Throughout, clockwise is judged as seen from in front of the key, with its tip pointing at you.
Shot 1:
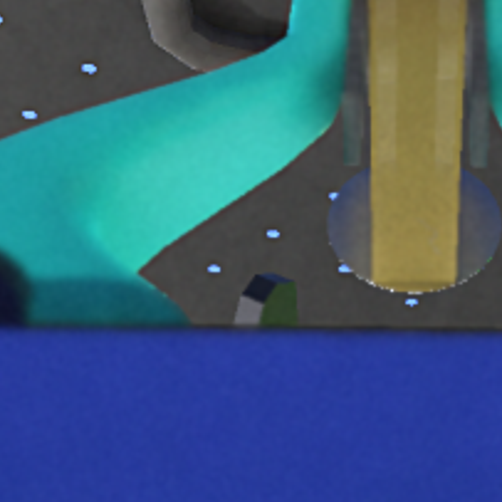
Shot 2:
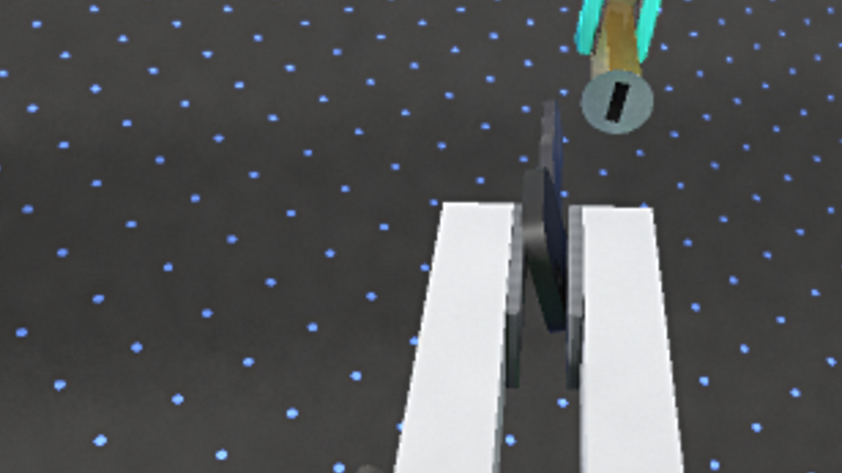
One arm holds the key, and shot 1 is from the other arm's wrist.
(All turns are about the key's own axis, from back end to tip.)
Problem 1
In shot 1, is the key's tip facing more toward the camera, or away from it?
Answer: toward
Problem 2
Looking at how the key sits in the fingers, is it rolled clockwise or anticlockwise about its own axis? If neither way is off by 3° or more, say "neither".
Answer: clockwise
